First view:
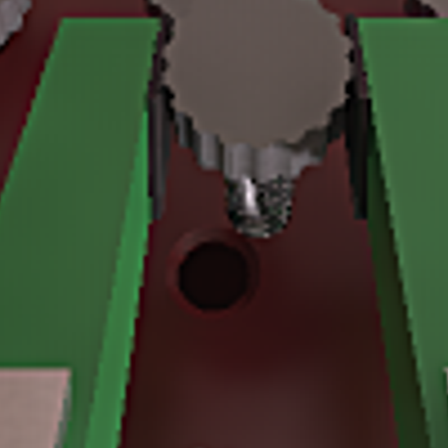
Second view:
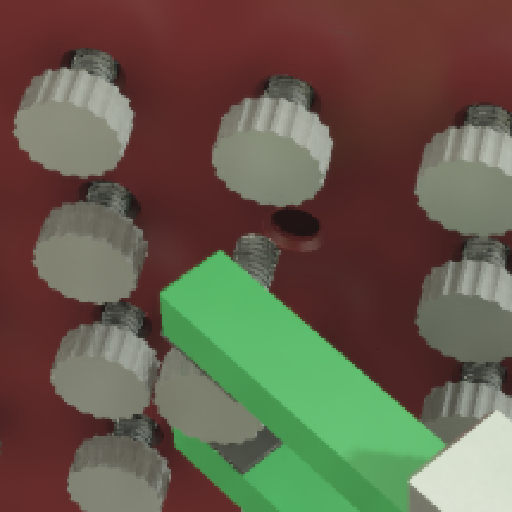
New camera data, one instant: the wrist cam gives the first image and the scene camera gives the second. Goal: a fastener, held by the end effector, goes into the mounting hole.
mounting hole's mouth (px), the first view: [213, 271]
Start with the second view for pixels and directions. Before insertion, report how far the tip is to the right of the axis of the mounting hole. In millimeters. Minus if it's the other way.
-4
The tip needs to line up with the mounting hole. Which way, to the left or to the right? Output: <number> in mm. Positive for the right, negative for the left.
4
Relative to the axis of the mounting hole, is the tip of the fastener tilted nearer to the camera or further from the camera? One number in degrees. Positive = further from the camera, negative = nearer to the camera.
0
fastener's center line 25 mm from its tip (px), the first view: [257, 69]
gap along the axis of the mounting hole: 7 mm
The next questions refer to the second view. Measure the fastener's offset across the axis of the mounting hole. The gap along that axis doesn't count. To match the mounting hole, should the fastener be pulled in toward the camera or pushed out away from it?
Pushed out
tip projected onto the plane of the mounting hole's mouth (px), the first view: [259, 239]
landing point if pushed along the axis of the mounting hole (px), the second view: [270, 205]
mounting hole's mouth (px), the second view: [294, 229]
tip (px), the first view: [259, 208]
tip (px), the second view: [258, 247]
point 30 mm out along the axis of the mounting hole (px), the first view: [202, 124]
